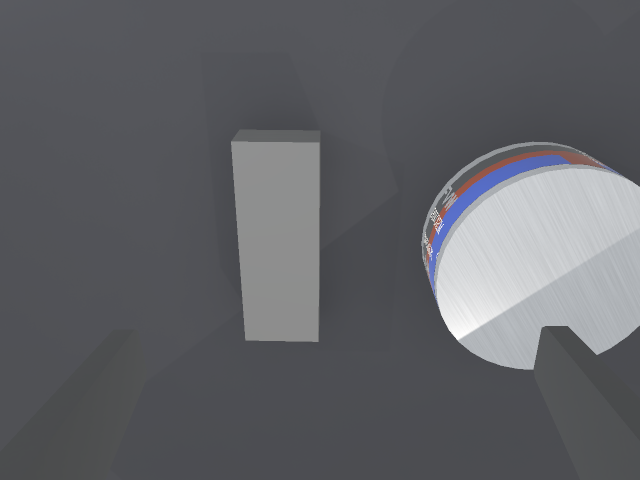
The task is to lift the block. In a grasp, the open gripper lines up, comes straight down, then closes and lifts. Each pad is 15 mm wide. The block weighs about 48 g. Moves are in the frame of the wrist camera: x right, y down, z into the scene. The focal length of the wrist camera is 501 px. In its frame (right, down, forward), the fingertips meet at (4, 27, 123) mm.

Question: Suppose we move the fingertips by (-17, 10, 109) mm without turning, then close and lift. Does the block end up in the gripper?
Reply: Yes.

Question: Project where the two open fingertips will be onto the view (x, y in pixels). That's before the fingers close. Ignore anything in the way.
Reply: (188, 320) and (397, 318)

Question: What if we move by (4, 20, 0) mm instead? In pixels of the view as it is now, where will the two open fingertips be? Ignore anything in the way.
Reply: (158, 432) and (553, 432)

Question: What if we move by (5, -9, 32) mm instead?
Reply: (195, 300) and (510, 297)

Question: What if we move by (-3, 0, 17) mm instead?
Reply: (155, 337) and (501, 335)

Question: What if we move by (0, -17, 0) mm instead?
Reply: (143, 283) and (538, 279)

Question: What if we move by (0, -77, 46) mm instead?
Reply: (190, 95) and (477, 89)

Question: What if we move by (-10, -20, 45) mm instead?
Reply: (159, 262) and (448, 258)

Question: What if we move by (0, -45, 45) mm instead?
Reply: (189, 189) and (478, 184)

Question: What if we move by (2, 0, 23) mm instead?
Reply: (177, 334) and (511, 331)
